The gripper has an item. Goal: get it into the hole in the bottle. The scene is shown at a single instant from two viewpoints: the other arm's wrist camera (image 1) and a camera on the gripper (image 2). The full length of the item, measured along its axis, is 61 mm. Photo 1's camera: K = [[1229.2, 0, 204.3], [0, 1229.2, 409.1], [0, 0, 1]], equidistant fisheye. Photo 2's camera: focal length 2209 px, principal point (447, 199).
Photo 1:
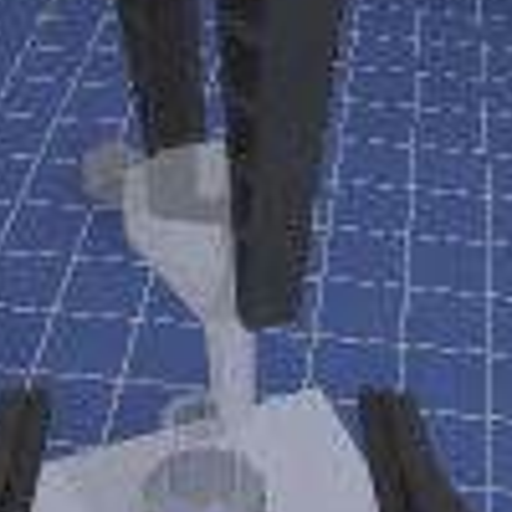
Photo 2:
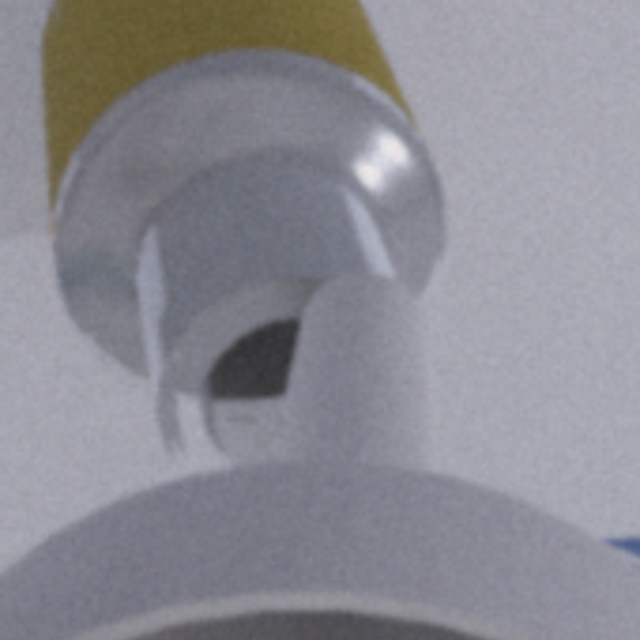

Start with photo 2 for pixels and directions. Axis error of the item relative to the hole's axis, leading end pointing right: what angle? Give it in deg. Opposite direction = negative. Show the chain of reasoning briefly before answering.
Leading end at (366, 329)
30 mm back along its center line: (347, 579)
If it were straight, that would be at (450, 585)
The difference has a component of 96.8 px left
At about 18.03 px/mm, that's 96.8 / 18.03 = 5.4 mm
Its rear end leans asin(5.4 / 30) = 10° that way, so its leading end points right
Final answer: 10
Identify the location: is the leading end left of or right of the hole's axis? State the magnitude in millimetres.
Right, 6.1 mm
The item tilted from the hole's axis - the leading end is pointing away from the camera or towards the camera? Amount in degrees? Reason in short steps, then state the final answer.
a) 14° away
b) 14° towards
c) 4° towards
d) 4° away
Leading end at (366, 329)
30 mm back along its center line: (347, 579)
If it were straight, that would be at (450, 585)
The difference has a component of 28.5 px towards the camera
At about 14.67 px/mm, that's 28.5 / 14.67 = 1.9 mm
Its rear end leans asin(1.9 / 30) = 4° that way, so its leading end points away from the camera
Final answer: d
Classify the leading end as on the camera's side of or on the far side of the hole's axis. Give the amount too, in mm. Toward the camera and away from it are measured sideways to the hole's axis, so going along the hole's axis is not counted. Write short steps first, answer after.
Photo 2: leading end at (366, 329), hole at (293, 400)
Photo 1: leading end at (235, 416), hole at (200, 420)
Let g be the gap along the axis, d the offset away from photo 2's camera, and s the offset to the right in photo 2
s ≈ 6.1 mm
In photo 2 it looks -3.4 mm out along the axis: 0.52 g + 0.86 d - 0.03 s = -3.4
In photo 1 it looks 0.7 mm out along the axis: 0.68 g - 0.4 d - 0.61 s = 0.7
Solving: g = 3.2 mm, d = -5.7 mm
Final answer: Camera's side, 5.7 mm
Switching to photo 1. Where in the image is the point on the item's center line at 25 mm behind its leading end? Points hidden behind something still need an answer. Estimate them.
(229, 326)
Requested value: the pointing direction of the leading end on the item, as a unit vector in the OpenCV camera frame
[0.07, 0.81, 0.58]
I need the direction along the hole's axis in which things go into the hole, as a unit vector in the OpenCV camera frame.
[0.02, 0.69, 0.72]
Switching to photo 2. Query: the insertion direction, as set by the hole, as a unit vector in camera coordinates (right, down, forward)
[-0.19, -0.42, 0.89]
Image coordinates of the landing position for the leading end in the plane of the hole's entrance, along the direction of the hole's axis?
(358, 307)
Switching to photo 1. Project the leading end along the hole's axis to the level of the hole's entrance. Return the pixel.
(235, 426)
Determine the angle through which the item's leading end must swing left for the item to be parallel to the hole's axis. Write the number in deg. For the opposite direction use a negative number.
3
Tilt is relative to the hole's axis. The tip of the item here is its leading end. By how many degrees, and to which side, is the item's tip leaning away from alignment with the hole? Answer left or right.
3 degrees, right
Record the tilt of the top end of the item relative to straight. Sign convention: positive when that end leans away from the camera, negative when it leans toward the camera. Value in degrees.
11°
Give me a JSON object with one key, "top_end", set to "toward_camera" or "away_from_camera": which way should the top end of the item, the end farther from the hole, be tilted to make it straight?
{"top_end": "toward_camera"}
